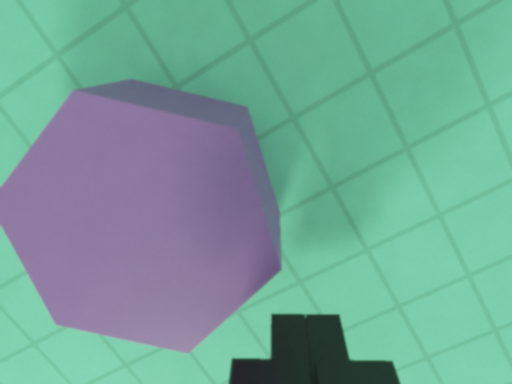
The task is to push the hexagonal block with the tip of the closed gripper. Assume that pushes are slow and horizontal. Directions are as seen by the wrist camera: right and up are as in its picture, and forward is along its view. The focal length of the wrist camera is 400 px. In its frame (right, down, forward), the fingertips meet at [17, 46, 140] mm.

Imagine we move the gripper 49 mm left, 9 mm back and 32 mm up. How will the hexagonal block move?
It slides, and turns clockwise by about 40° (seen from above).

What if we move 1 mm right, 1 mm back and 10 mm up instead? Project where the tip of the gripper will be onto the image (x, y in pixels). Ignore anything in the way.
[307, 295]

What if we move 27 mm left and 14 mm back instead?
[225, 339]

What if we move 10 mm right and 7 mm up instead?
[331, 304]

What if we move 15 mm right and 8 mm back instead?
[353, 331]

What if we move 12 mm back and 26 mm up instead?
[308, 253]
